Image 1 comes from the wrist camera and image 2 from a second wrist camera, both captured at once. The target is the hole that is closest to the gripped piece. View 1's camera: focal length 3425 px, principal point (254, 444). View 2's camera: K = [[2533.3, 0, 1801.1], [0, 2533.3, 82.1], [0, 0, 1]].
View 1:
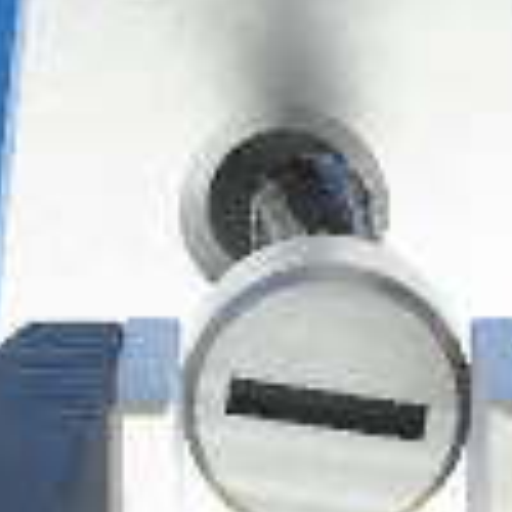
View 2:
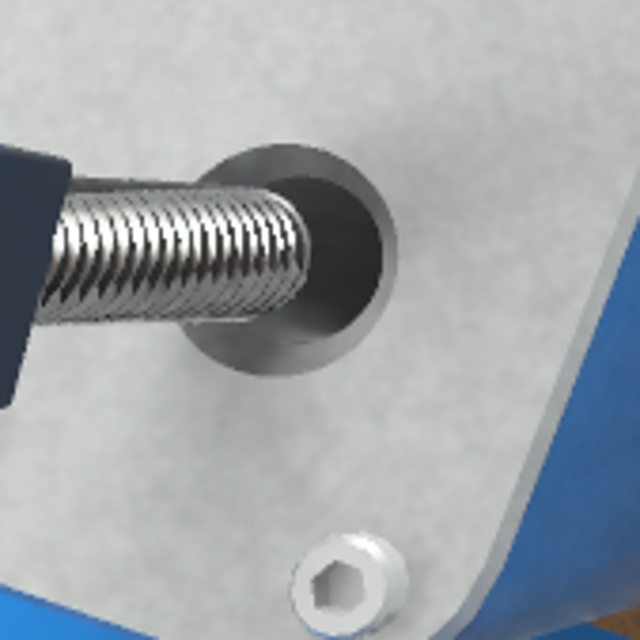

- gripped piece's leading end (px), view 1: (311, 211)
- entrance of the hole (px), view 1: (284, 210)
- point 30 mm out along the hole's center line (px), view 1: (290, 374)
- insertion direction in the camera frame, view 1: [0.00, -0.28, 0.96]
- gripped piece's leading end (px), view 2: (248, 253)
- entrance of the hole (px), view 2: (280, 260)
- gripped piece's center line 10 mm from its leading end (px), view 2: (103, 251)
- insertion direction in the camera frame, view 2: [-0.03, 0.08, 1.00]
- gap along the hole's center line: 0 mm
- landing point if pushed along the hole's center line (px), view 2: (250, 253)
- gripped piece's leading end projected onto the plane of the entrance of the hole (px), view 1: (311, 210)
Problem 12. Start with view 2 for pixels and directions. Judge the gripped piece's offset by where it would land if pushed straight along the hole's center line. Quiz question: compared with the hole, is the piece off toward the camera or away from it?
Away from it
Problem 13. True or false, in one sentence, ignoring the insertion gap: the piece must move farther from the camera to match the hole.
False, it must not move farther from the camera.
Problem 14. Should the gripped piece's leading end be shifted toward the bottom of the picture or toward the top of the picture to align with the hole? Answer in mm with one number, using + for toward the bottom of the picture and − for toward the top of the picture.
0
